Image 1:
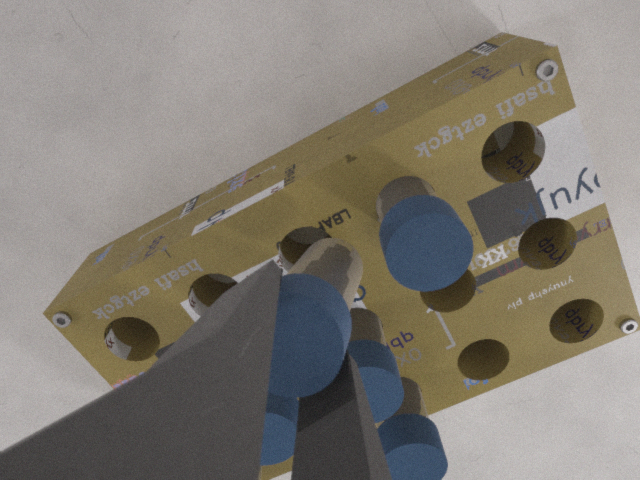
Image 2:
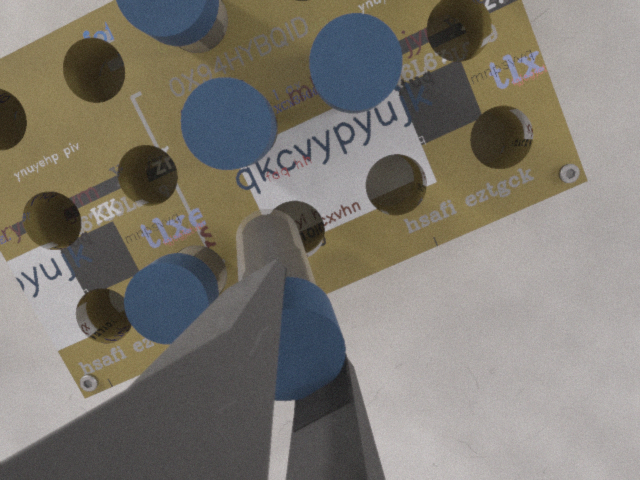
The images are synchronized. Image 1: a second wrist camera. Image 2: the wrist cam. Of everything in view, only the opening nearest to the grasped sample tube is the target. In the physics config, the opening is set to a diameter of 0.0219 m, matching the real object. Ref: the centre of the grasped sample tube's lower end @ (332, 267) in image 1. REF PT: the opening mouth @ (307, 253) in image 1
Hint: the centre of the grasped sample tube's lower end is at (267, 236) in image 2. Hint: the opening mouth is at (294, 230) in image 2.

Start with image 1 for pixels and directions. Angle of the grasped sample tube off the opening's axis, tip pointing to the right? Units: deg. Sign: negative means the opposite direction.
+11
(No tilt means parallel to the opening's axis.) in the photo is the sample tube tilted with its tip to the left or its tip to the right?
right
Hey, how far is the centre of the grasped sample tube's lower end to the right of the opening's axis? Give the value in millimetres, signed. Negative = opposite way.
+8.6
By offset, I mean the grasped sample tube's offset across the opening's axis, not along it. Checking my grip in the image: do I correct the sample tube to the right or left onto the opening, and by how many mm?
Left, 8.6 mm
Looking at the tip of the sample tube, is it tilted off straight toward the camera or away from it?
Away
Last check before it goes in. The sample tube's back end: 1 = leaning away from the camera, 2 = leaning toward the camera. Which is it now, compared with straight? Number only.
2
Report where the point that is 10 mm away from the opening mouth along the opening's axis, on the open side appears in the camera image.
(308, 266)
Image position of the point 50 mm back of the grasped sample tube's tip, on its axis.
(302, 318)
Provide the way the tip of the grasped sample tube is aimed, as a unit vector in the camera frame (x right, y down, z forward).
[0.18, -0.22, 0.96]
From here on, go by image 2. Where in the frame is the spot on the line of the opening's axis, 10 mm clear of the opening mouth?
(292, 235)
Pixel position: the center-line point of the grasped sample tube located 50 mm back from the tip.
(282, 316)
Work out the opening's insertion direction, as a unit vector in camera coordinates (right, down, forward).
[0.02, -0.18, 0.98]
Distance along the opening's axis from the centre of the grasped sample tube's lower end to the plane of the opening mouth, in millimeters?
11.9 mm
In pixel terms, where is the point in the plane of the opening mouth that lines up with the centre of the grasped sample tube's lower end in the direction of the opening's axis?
(271, 231)
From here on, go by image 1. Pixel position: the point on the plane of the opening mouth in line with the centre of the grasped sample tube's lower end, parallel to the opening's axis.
(331, 251)
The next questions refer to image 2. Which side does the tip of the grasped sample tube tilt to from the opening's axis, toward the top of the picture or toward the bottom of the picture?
Up
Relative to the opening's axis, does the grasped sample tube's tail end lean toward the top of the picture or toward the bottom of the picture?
Down
